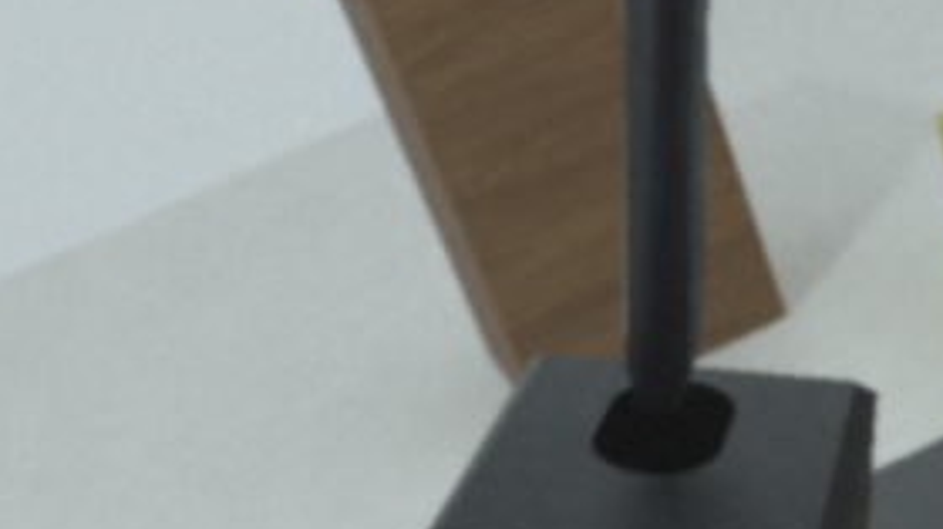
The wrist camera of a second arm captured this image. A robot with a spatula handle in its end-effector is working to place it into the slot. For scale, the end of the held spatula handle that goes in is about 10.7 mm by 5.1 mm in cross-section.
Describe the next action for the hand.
It's lined up and straight, so push it straight in.

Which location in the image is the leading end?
(664, 395)

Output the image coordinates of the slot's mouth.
(664, 424)

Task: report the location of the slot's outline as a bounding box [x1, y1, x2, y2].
[591, 379, 736, 474]

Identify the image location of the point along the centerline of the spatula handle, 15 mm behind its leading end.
(665, 216)

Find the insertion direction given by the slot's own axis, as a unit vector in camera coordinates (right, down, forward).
[0.02, 0.86, 0.51]

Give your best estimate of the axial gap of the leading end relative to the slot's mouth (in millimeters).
2.9

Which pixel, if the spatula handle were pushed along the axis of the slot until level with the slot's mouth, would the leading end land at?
(664, 426)
